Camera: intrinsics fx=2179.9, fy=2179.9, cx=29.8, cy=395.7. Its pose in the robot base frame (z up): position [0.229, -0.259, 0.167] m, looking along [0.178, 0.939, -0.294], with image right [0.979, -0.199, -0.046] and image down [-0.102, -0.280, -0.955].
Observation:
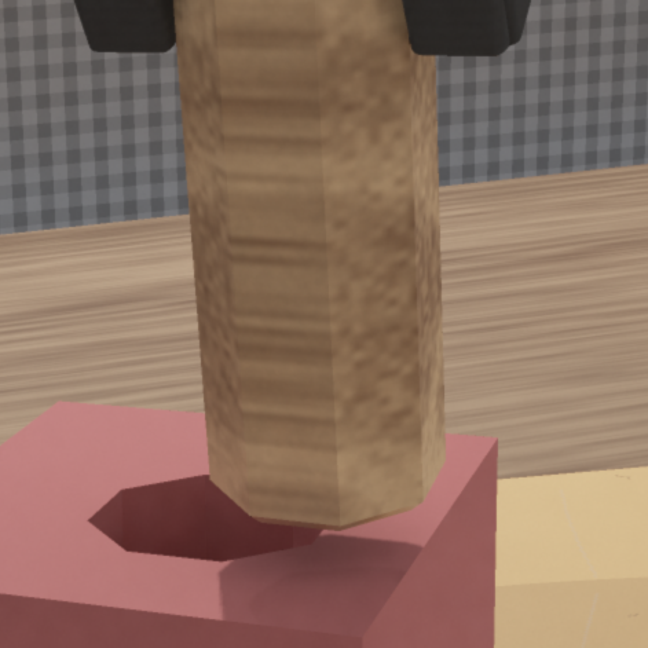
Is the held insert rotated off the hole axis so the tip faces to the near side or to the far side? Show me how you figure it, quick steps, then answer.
If it were straight, the held insert would be seen about 70° from end-on
It's seen about 62° from end-on
Its tail end leans 70 - 62 = 8° to the near side, so its tip points to the far side
Answer: far side
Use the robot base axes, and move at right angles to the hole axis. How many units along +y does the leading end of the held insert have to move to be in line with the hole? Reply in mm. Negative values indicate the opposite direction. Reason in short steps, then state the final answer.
Move right ≈ -10.4 mm, along [0.96, -0.30, 0.00]
Move to the far side ≈ 6.7 mm, along [0.30, 0.96, 0.00]
y: -10.4 × -0.3 + 6.7 × 0.96 = 9.6 mm
Answer: 9.6
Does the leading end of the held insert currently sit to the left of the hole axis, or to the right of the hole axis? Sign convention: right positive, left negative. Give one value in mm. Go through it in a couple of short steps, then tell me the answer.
Tip at x=328, y=482, hole at x=212, y=515
Gap along the axis ≈ 5.5 mm
Pushed straight in, it lands at x=328, y=541
Its miss has a component of 115.5 px right
Scale that way ≈ 11.15 px/mm
Offset = 115.5 / 11.15 = 10.4 mm
Answer: 10.4
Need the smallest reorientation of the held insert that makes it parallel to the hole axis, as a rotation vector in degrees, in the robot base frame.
[-7, 5, 0]
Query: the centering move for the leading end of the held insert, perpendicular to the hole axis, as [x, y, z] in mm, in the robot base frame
[-7.9, 9.4, 0.0]
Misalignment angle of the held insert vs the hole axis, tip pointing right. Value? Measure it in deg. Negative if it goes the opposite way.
3
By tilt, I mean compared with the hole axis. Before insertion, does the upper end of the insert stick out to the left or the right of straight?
left
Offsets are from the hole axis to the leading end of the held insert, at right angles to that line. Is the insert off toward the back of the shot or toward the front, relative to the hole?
Toward the front
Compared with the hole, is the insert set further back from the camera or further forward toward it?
Further forward
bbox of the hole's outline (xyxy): [93, 475, 334, 560]
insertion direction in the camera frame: [0.05, 0.95, 0.29]
